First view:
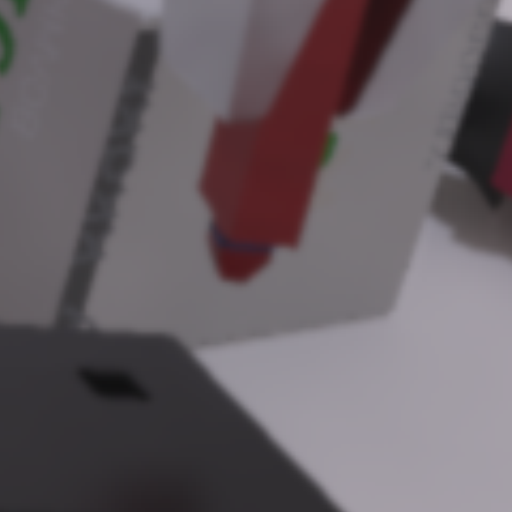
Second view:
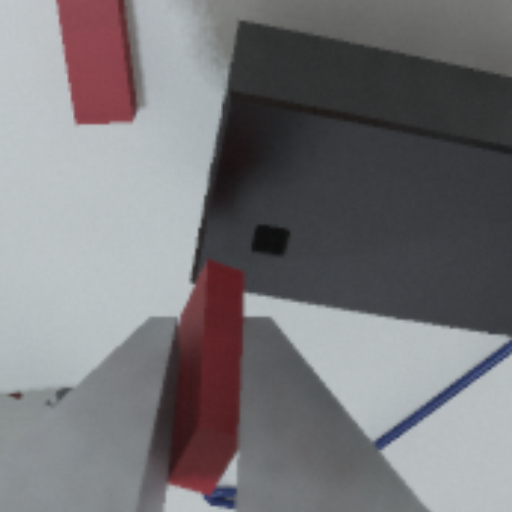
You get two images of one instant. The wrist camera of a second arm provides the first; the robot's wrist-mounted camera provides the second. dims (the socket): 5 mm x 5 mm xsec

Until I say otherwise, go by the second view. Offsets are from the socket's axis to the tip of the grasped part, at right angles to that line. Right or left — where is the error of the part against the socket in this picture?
Left
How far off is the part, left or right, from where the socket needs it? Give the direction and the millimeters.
8.3 mm left
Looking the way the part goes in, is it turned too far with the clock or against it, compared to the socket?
With it
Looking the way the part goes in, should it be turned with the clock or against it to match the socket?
Against it
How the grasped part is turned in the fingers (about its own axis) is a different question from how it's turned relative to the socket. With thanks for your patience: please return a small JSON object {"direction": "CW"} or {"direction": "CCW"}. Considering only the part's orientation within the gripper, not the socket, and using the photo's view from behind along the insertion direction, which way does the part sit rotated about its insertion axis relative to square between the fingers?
{"direction": "CW"}
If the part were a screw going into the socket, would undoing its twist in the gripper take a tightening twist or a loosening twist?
It would take a loosening twist of 23 degrees.
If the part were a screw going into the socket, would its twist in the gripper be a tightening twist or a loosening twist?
It would be a tightening twist of 23 degrees.
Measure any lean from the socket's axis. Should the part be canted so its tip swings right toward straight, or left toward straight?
Right
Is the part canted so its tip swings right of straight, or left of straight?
Left
